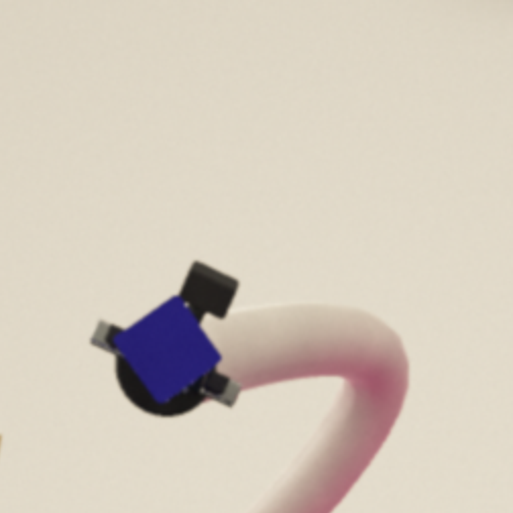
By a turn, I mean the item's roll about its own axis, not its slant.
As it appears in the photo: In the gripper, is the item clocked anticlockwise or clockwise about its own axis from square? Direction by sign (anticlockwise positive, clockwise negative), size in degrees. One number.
-30
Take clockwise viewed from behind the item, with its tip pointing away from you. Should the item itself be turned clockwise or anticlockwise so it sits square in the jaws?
Clockwise
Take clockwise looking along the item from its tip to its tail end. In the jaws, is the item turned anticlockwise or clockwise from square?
Clockwise
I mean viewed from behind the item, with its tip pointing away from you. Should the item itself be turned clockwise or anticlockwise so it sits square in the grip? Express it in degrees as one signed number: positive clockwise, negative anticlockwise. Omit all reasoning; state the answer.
+30
